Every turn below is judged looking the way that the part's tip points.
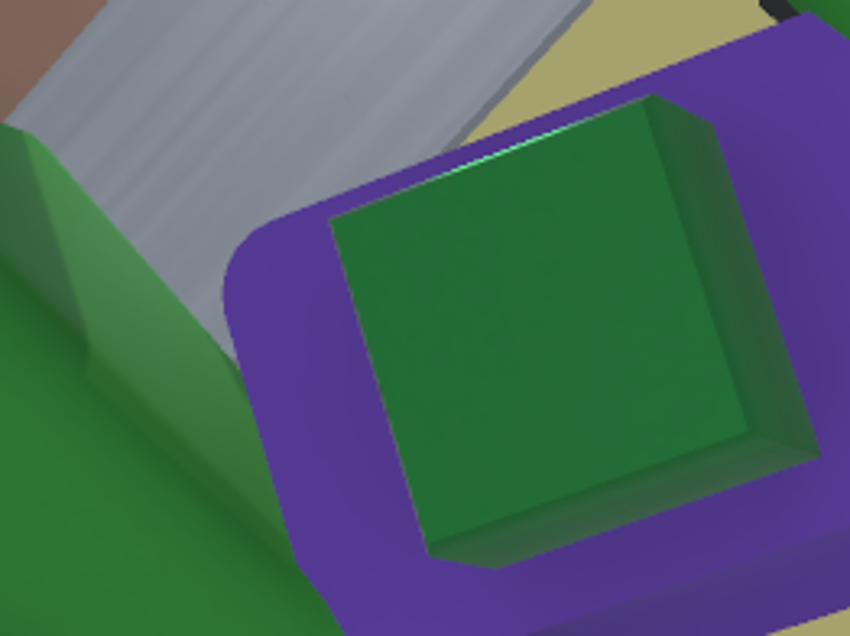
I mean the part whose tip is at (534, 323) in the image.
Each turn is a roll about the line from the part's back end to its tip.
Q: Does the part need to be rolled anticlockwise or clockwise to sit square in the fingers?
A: Clockwise
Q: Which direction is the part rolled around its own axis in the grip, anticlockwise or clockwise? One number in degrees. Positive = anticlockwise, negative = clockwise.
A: +27
